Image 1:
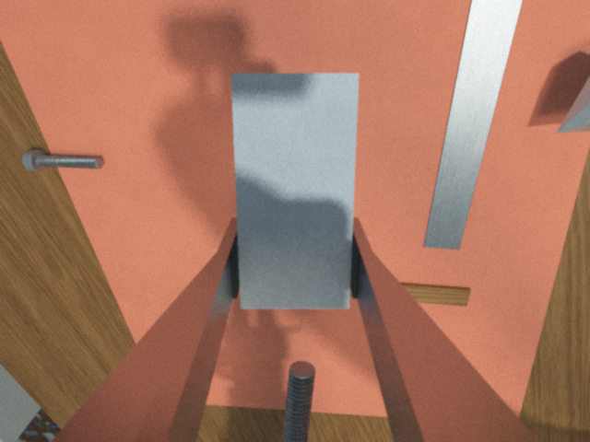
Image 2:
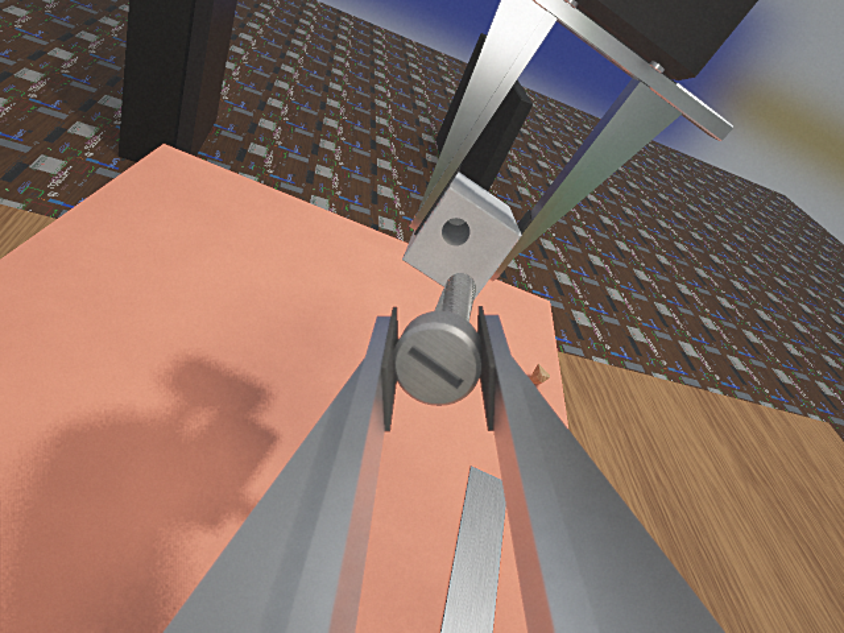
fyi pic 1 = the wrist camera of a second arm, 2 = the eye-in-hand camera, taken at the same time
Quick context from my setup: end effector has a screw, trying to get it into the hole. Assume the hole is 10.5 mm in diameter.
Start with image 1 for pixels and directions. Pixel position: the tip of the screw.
(302, 368)
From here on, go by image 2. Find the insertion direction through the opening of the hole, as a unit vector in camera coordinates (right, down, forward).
[0.07, -0.35, 0.93]
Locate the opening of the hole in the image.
(455, 232)
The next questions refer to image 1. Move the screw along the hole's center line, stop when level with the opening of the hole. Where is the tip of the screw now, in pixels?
(303, 281)
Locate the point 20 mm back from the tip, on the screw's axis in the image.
(297, 413)
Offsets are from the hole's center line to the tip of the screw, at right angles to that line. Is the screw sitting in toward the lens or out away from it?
out
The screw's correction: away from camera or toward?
Toward the camera.
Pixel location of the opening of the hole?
(279, 291)
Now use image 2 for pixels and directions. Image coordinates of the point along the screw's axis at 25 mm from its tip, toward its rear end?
(453, 310)
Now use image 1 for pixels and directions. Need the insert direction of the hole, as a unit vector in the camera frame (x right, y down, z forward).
[0.00, -0.96, -0.27]
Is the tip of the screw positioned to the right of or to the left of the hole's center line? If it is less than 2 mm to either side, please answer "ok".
right
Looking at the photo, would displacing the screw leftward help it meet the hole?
Yes
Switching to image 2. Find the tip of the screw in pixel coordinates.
(460, 287)
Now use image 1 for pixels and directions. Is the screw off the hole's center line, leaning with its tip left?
no
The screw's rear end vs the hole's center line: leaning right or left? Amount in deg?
4.9 degrees left
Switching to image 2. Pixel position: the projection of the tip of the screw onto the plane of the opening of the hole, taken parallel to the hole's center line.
(461, 259)
